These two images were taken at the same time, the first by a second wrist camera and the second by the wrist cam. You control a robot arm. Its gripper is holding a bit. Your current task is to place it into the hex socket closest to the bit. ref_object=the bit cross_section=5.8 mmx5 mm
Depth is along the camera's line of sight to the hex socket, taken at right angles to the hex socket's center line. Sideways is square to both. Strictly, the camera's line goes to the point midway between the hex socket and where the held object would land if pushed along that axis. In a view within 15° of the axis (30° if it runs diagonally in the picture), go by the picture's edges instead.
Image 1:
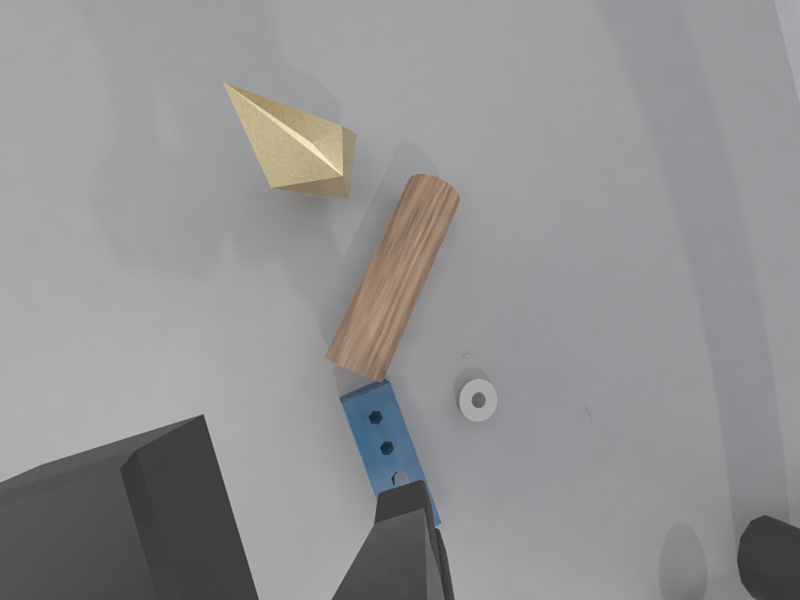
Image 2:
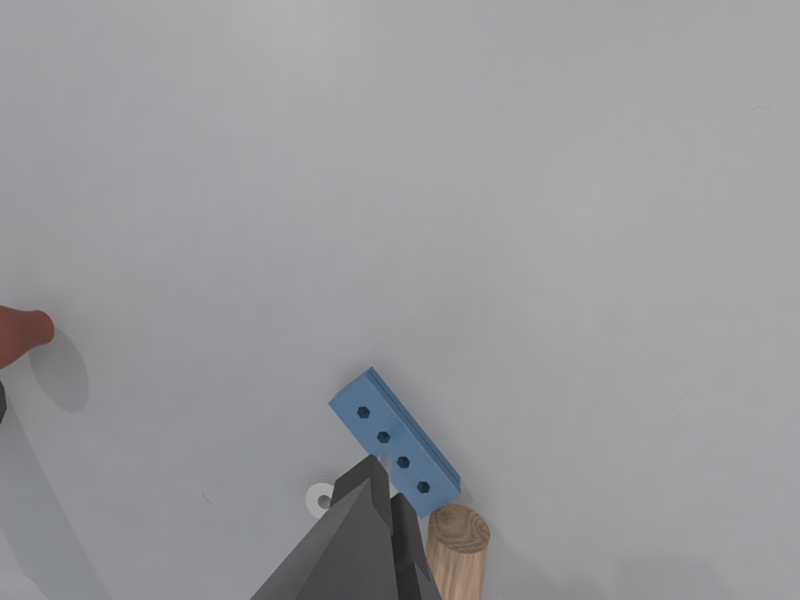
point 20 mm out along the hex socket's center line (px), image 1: (411, 501)
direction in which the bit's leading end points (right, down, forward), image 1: [-0.06, -0.01, 1.00]
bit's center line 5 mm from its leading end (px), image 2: (384, 463)
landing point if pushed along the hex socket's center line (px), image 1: (396, 468)
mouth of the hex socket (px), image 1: (398, 478)
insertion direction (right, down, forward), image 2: [0.16, -0.13, 0.98]
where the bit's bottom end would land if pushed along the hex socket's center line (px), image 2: (388, 446)
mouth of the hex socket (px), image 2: (383, 437)
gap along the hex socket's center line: 8.4 mm
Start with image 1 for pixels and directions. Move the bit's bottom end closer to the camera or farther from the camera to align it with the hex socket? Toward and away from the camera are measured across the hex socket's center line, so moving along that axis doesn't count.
farther
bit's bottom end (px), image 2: (384, 457)
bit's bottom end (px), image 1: (401, 476)
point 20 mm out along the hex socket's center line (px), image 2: (372, 465)
